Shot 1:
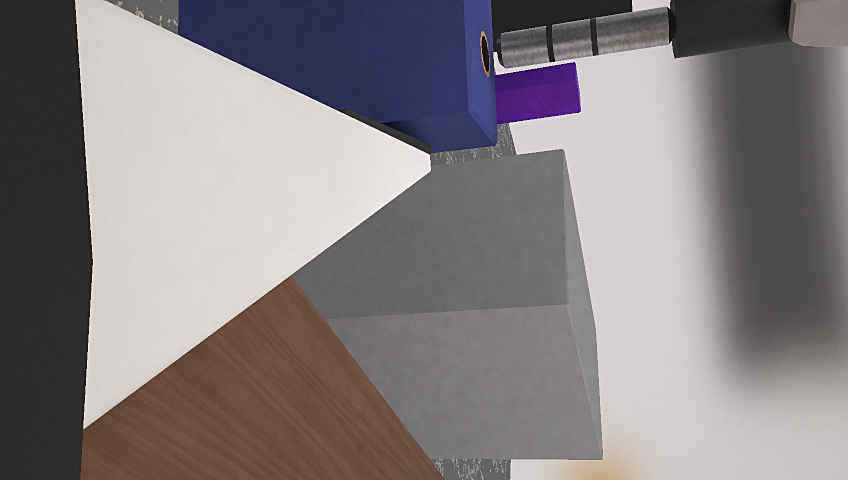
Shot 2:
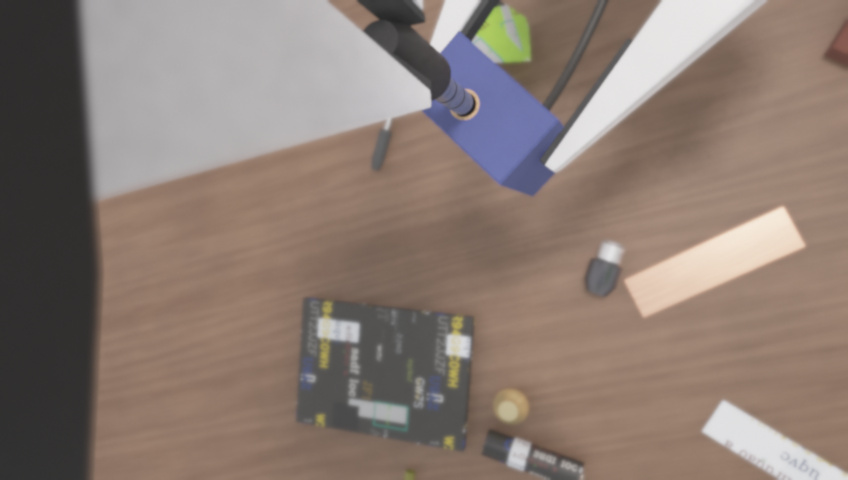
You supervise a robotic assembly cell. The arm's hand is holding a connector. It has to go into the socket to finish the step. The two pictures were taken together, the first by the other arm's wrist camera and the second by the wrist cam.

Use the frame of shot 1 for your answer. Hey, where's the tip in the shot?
x=498, y=51
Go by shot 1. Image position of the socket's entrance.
x=485, y=54
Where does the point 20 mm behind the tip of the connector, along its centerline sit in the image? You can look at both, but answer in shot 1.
x=612, y=34
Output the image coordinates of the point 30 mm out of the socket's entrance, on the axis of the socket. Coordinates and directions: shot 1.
x=657, y=27
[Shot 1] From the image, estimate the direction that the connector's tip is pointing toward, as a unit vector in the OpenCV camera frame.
[-0.95, 0.07, 0.30]
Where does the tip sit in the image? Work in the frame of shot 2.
x=462, y=102
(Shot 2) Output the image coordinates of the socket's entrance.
x=464, y=104
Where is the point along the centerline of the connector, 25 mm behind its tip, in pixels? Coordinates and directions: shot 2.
x=433, y=81
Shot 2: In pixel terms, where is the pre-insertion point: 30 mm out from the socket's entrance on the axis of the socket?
x=430, y=79
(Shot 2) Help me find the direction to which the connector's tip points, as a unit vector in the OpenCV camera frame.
[0.31, -0.01, 0.95]
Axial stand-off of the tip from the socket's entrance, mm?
2.6 mm
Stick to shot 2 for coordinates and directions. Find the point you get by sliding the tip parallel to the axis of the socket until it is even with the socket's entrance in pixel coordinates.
x=464, y=104
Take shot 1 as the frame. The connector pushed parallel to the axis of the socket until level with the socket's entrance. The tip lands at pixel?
x=485, y=53
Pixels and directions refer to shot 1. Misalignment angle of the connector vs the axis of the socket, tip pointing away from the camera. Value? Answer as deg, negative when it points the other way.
0.2
